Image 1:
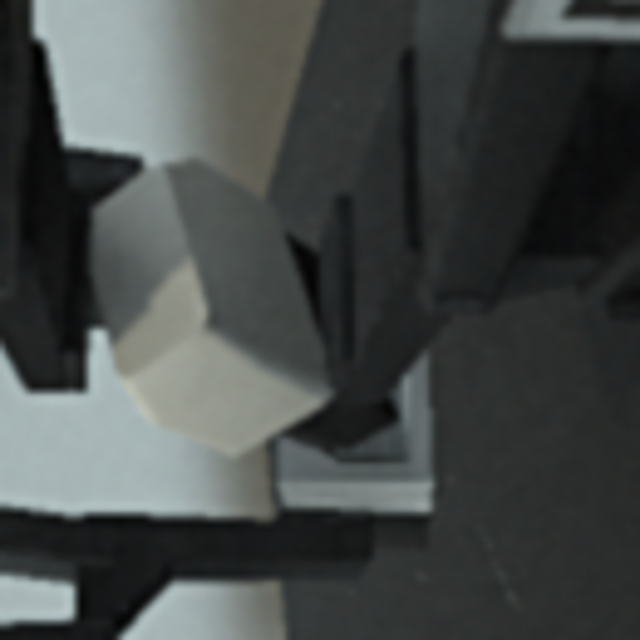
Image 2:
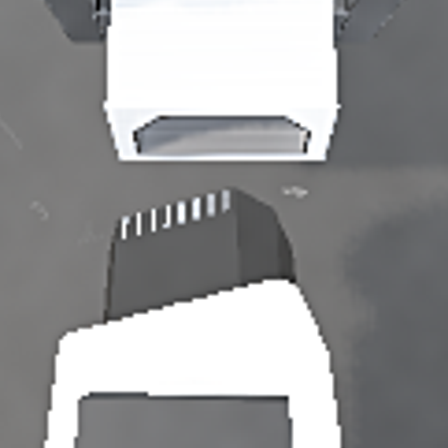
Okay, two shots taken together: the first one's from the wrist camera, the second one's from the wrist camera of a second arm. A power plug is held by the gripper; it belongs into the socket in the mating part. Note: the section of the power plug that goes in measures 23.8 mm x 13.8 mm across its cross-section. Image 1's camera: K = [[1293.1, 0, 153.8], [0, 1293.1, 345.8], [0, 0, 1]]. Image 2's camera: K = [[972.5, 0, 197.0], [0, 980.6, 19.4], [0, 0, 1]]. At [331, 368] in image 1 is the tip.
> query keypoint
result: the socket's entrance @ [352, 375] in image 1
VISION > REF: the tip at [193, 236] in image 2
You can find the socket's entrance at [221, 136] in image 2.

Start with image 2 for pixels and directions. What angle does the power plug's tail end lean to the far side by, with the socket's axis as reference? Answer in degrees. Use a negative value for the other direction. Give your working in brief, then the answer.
If it were straight, the power plug would be seen about 76° from end-on
It's seen about 46° from end-on
Its tail end leans 76 - 46 = 30° to the near side, so its tip points to the far side
So: -30

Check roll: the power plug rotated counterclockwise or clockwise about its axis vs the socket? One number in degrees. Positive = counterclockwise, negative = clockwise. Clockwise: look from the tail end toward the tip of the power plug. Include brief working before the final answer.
Across its tip, its midline runs from [113, 259] to [276, 213]
Matched to the socket, that would run from [106, 238] to [280, 234]
So it's rolled about 19° counterclockwise
So: 19

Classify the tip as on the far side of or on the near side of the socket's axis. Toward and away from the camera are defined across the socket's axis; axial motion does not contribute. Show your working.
Image 2: tip at [193, 236], socket at [221, 136]
Image 1: tip at [331, 368], socket at [352, 375]
Let g be the gap along the axis, d the offset away from image 2's camera, and s the offset to the right in image 2
s ≈ -4.0 mm
In image 2 it looks 13.6 mm out along the axis: 0.94 g + 0.34 d + 0.01 s = 13.6
In image 1 it looks -2.6 mm across the axis (right is positive): 0.99 d + 0.12 s = -2.6
Solving: g = 15.3 mm, d = -2.1 mm
So: Near side

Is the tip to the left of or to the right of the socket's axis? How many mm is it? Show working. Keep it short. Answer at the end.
Tip at [193, 236], socket at [221, 136]
Gap along the axis ≈ 15.2 mm
Pushed straight in, it lands at [194, 130]
Its miss has a component of 27.5 px left
Scale that way ≈ 6.91 px/mm
Offset = 27.5 / 6.91 = 4.0 mm
So: Left, 4.0 mm
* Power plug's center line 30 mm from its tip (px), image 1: [190, 294]
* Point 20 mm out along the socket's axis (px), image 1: [345, 327]
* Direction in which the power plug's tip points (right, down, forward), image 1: [0.64, 0.30, 0.71]
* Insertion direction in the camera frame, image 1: [0.18, 0.33, 0.93]
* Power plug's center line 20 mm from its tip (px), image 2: [194, 361]
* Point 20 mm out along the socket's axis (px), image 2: [222, 275]
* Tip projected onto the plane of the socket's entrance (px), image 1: [337, 402]

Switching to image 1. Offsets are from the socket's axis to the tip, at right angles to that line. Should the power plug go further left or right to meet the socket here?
right
